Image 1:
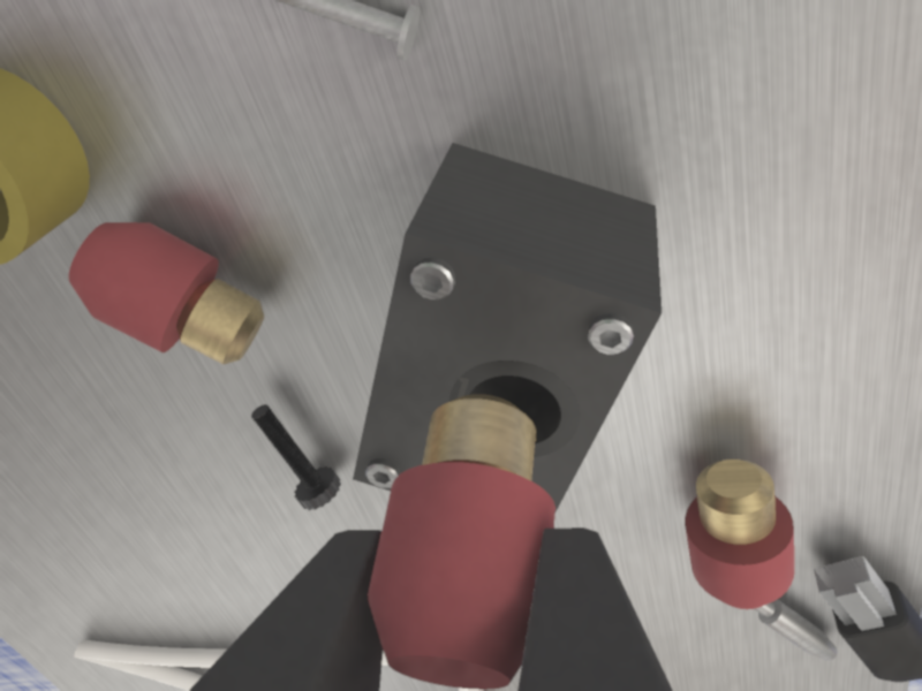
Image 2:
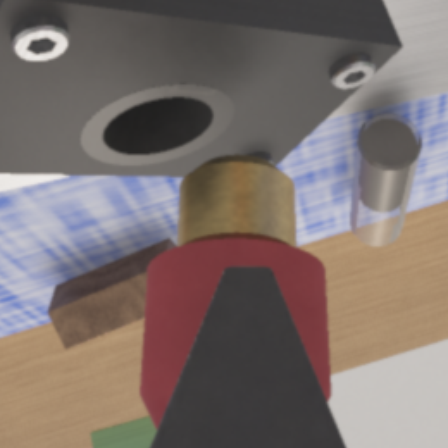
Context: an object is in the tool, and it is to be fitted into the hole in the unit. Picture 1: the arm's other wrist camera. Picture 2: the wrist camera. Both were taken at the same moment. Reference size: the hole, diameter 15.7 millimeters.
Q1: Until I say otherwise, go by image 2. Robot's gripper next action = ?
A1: Swing the object's tail end 15° to the right and 3° away from the viewer, pivoting on its tip. Shift the object 8.8 mm to the left. Then guide it straight in.
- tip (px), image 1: [484, 414]
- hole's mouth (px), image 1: [513, 411]
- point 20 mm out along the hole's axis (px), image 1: [495, 506]
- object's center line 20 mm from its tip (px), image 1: [466, 544]
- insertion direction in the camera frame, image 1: [0.19, -0.60, 0.77]
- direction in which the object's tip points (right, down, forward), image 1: [0.14, -0.79, 0.60]
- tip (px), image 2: [237, 173]
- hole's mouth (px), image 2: [158, 127]
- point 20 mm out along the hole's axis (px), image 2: [191, 261]
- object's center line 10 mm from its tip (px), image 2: [236, 243]
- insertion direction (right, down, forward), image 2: [-0.26, -0.82, 0.50]
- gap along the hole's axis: 10.0 mm
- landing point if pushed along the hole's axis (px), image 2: [219, 110]
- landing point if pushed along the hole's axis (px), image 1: [494, 371]
